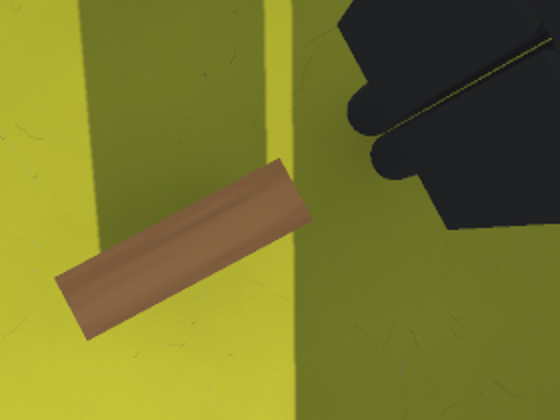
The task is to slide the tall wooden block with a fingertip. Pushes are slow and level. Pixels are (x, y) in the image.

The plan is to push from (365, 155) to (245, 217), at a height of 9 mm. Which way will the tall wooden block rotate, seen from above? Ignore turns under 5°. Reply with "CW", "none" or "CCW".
none
